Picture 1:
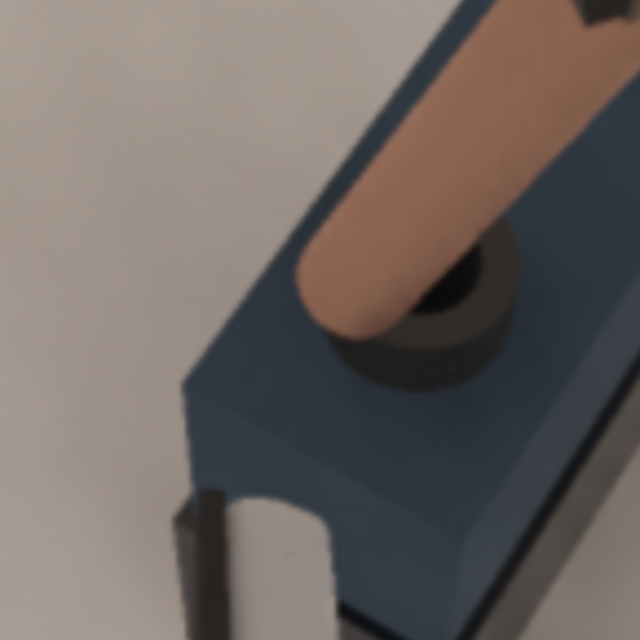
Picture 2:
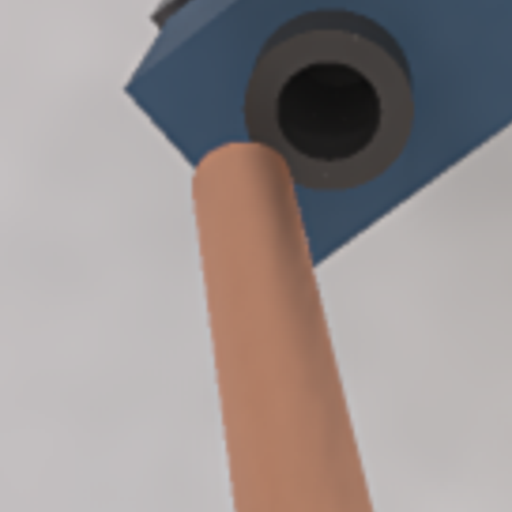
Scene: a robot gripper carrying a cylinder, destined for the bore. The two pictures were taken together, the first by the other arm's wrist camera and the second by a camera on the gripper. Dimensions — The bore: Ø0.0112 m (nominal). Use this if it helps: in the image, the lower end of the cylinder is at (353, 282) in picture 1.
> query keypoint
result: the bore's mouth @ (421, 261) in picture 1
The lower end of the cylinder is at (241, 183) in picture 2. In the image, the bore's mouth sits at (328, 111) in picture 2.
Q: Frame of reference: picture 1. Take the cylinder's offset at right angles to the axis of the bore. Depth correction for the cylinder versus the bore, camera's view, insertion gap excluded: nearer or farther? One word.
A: farther
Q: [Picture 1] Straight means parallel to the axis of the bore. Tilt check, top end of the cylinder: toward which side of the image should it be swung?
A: Left
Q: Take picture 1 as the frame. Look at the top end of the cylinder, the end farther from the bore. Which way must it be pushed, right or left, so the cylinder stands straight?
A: Left
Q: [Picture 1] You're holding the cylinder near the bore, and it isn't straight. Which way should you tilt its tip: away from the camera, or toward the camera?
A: toward
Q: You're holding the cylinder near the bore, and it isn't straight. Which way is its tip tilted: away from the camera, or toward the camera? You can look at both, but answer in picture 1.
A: away
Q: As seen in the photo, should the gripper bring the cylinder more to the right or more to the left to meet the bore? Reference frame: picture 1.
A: It should bring it more to the right.
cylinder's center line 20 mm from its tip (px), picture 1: (429, 194)
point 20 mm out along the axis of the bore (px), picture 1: (434, 138)
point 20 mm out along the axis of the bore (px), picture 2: (319, 183)
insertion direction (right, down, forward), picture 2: [0.00, -0.31, 0.95]
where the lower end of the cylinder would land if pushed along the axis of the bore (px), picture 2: (250, 152)
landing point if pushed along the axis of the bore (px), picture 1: (351, 330)
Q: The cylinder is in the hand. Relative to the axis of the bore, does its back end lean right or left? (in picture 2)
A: right
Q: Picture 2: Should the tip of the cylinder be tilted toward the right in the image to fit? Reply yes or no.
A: yes
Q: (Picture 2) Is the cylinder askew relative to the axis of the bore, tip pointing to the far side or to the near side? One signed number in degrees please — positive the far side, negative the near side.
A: -11
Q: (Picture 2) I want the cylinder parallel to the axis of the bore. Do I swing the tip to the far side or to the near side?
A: far side
